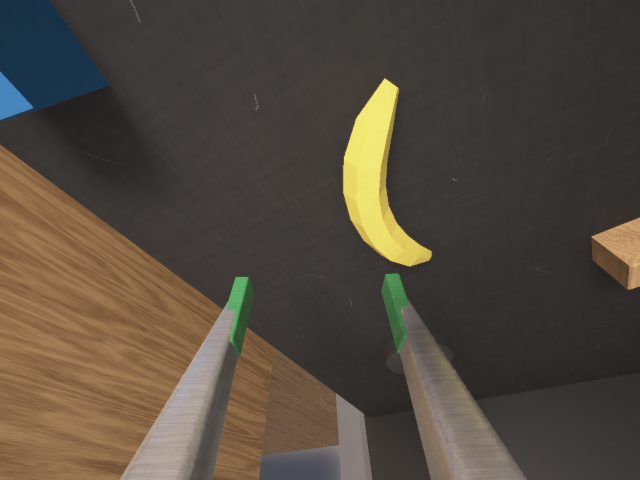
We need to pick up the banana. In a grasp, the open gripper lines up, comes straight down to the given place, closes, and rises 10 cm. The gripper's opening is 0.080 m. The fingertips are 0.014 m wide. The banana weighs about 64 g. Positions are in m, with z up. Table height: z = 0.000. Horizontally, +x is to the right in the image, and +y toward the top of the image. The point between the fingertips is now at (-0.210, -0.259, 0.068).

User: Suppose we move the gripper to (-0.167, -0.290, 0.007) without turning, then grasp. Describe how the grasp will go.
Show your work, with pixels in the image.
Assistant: Open fingertips: (320, 252) and (411, 250)
Their height above the table: 0.007 m
Way in: a finger hits the banana at (418, 257).
Answer: A finger hits the banana on the way in.
